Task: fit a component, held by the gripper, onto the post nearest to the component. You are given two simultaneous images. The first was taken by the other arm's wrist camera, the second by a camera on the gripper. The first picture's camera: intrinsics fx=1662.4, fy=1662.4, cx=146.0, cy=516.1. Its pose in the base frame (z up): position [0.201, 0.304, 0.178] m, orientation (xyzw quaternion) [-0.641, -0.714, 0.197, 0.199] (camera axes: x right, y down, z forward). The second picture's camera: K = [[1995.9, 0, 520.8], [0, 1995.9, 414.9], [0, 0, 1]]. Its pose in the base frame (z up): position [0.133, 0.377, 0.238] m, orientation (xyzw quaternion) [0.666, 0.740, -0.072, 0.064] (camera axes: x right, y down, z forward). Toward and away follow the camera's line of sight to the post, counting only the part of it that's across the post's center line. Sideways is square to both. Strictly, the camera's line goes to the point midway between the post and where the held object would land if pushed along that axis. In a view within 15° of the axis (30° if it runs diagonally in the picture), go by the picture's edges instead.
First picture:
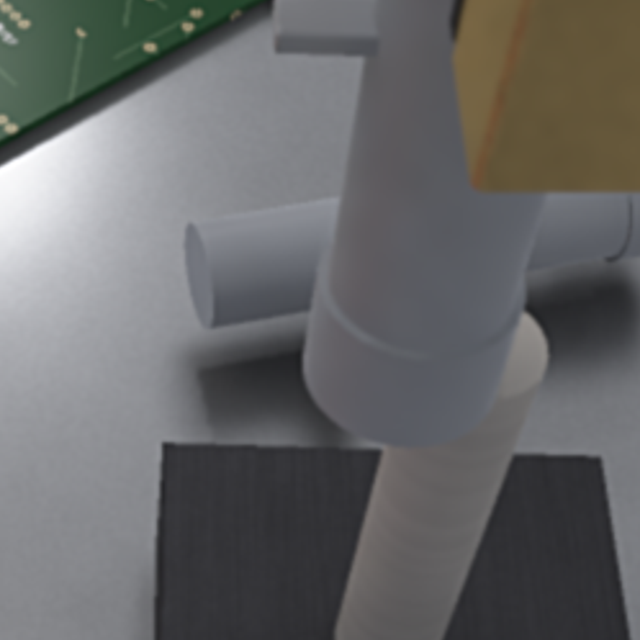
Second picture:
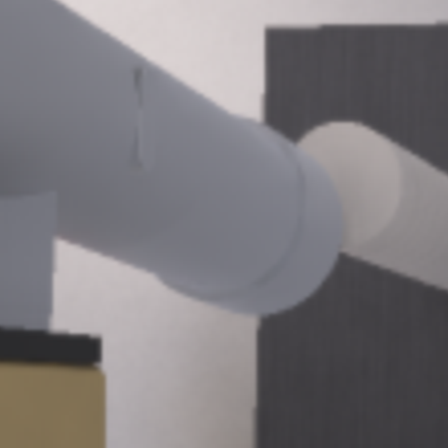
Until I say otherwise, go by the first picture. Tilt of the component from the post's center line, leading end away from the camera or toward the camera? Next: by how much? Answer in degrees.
toward, 3°

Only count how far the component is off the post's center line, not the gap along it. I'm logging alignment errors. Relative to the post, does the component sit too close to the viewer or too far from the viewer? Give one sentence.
It sits too close to the viewer.
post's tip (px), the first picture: (480, 345)
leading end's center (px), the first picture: (399, 373)
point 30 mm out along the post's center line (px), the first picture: (572, 61)
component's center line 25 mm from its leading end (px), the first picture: (457, 130)
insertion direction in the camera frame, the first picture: [-0.03, 0.54, 0.84]
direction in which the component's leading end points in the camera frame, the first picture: [-0.03, 0.58, 0.82]
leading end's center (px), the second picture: (258, 227)
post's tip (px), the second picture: (340, 184)
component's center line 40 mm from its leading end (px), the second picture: (66, 130)
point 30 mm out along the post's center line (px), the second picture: (223, 128)
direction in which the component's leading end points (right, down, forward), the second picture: [0.19, 0.07, 0.98]
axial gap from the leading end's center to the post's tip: 1.0 mm
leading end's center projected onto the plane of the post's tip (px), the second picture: (262, 228)
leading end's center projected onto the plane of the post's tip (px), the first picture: (397, 380)

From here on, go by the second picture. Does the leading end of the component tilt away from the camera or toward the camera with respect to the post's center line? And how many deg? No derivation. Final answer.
toward, 1°

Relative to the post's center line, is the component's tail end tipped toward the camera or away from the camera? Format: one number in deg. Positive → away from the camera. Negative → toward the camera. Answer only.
1

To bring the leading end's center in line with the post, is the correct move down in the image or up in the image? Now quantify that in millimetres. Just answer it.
up, 6.1 mm

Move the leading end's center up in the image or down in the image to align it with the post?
up

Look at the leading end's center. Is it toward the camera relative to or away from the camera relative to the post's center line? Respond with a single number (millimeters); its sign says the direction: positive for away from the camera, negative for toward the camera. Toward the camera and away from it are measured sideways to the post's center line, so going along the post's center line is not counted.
5.1

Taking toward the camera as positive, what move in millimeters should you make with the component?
5.1 mm
